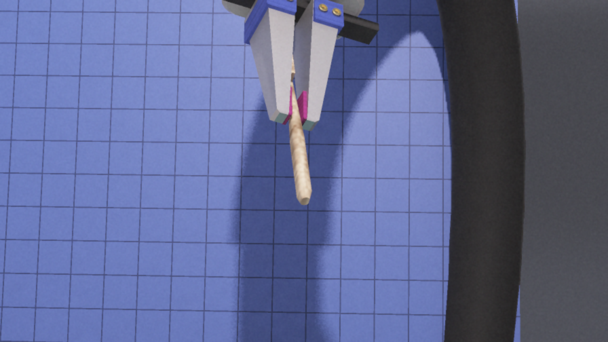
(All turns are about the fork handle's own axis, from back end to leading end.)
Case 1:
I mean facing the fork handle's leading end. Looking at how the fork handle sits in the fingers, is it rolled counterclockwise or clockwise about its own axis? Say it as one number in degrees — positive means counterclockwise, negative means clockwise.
+12.0
